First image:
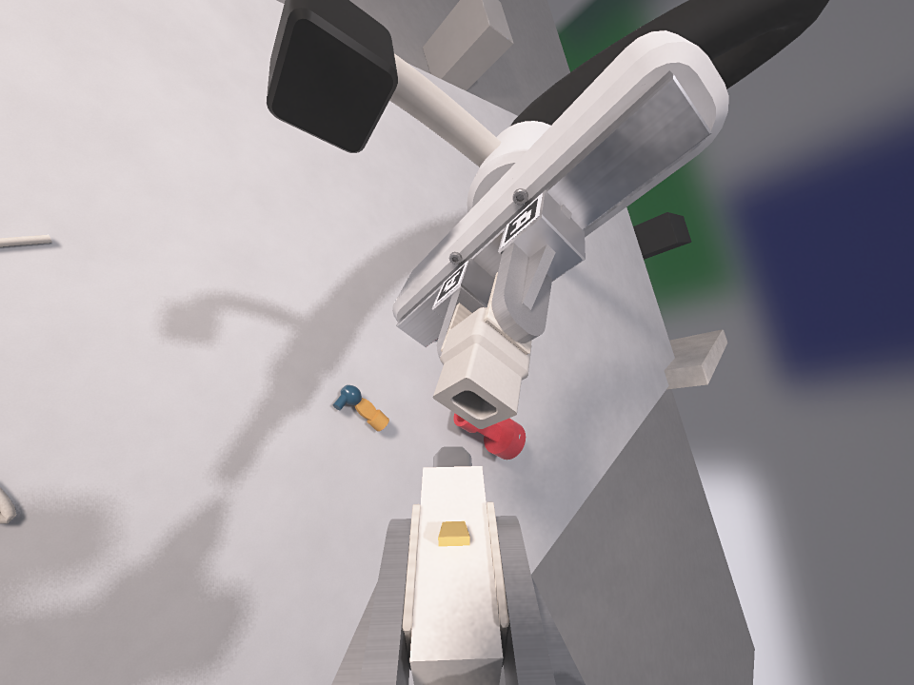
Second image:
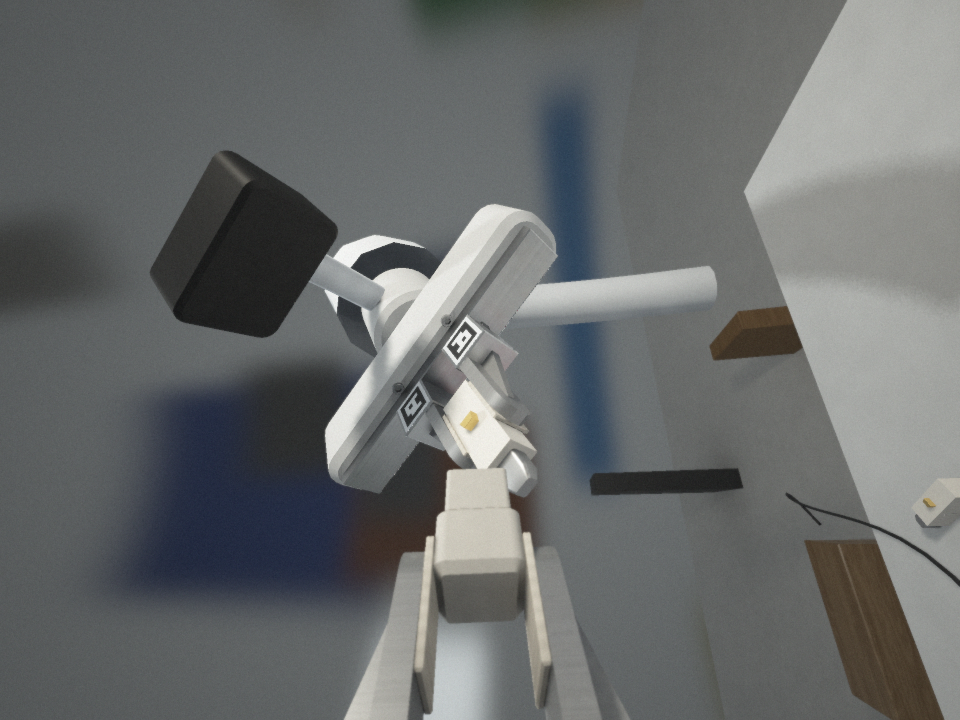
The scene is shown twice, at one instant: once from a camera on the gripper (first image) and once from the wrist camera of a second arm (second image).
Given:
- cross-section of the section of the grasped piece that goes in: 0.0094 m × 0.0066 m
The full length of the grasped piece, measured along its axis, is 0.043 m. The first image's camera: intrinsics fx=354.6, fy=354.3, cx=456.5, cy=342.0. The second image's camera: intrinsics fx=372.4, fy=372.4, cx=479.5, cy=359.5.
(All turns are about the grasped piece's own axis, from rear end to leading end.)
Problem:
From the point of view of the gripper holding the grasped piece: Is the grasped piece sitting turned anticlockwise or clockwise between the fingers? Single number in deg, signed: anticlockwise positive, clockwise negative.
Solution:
0

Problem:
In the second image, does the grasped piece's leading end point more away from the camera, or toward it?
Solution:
Toward
